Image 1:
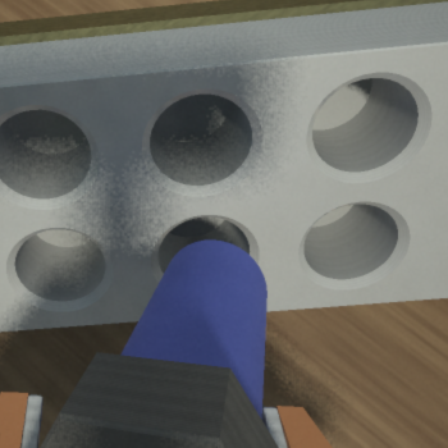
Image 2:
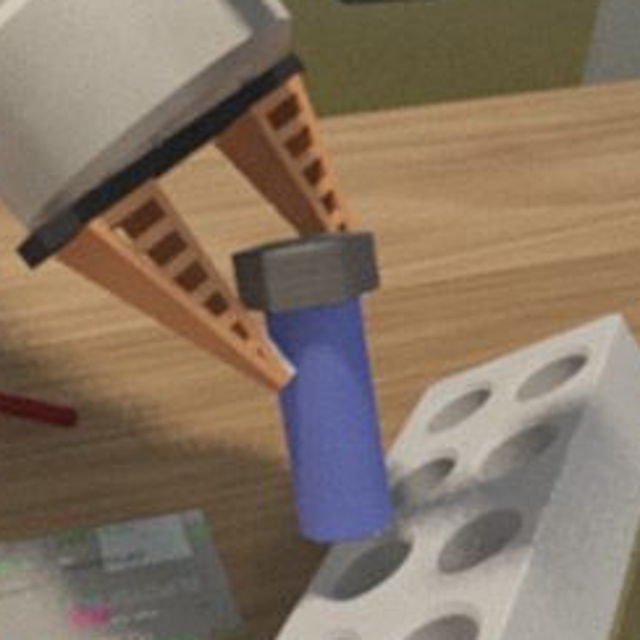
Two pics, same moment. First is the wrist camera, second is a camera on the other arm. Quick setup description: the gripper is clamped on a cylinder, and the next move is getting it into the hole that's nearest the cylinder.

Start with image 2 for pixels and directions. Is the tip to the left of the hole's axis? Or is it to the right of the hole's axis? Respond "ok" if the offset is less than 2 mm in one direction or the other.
ok

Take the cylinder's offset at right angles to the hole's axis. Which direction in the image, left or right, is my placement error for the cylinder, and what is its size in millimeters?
Right, 1.5 mm

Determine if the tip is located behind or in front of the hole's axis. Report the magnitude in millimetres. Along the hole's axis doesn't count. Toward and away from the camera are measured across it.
1.8 mm in front

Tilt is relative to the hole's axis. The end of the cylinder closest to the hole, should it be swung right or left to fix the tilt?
It should be swung right.

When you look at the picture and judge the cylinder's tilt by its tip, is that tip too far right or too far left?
The tip is too far left.
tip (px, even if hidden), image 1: [215, 286]
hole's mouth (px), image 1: [205, 259]
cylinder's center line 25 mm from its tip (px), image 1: [200, 337]
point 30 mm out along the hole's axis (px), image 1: [228, 350]
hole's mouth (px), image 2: [368, 564]
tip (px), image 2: [347, 526]
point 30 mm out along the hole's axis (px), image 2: [304, 476]
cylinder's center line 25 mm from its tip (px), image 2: [332, 433]
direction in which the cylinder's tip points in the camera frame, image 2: [0.16, 0.96, 0.22]
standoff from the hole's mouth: 12.9 mm
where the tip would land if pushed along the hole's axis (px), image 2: [374, 563]
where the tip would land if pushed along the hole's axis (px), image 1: [206, 252]

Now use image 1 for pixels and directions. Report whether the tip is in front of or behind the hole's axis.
in front

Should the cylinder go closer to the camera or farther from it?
Farther

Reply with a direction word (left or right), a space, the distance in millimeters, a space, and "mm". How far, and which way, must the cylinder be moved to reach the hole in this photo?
left 0.7 mm

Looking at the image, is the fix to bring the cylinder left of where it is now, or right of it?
The fix is to bring it left.

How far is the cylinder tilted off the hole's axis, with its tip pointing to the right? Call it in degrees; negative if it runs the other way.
12

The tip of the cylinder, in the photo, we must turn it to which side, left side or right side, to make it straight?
left
